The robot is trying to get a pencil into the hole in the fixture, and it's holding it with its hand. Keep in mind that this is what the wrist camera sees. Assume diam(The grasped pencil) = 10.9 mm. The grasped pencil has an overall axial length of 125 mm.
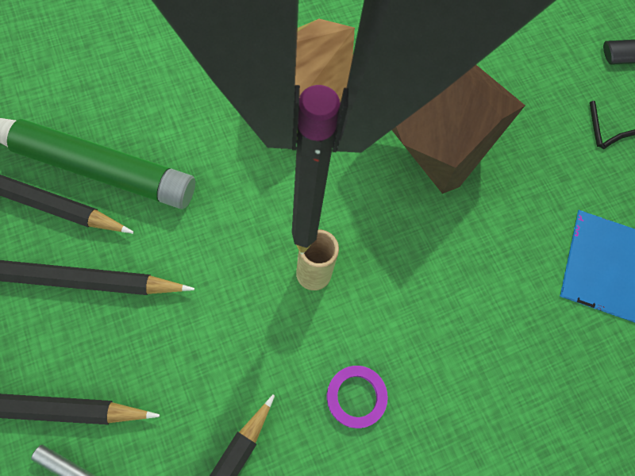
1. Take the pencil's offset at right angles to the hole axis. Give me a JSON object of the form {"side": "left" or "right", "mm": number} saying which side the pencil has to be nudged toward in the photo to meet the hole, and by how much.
{"side": "right", "mm": 7.3}
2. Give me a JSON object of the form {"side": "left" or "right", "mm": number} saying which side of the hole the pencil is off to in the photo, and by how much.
{"side": "left", "mm": 7.3}
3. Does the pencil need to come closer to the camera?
No.
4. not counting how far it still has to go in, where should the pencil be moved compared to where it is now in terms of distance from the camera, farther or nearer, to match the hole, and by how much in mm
farther, 5.0 mm
